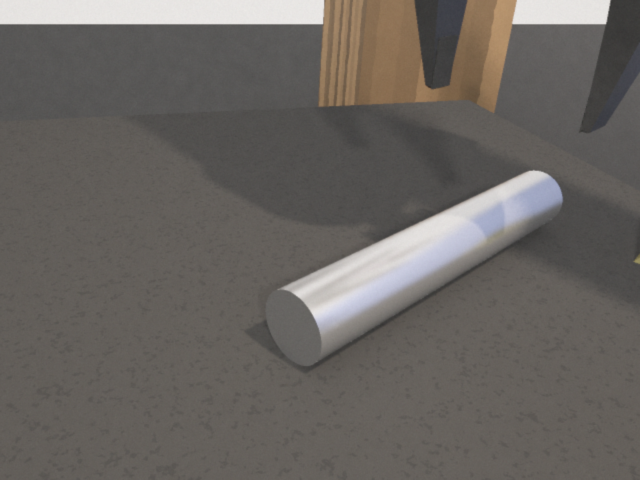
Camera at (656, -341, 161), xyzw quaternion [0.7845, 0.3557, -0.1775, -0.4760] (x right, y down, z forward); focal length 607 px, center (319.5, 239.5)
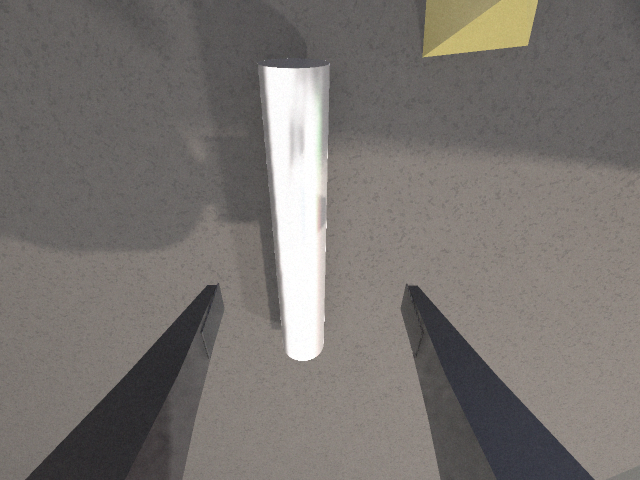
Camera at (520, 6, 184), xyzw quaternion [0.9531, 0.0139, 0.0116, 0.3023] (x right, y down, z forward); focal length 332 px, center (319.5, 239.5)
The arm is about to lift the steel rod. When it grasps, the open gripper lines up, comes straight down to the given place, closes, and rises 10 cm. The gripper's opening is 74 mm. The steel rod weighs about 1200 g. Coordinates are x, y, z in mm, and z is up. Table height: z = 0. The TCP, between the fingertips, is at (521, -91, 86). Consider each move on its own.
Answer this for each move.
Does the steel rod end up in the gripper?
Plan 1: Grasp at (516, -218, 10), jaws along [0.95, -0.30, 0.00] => No
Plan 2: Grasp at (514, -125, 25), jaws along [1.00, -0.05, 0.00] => No
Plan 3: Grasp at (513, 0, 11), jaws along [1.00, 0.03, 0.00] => No
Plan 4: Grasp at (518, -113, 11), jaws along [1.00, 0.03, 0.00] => Yes
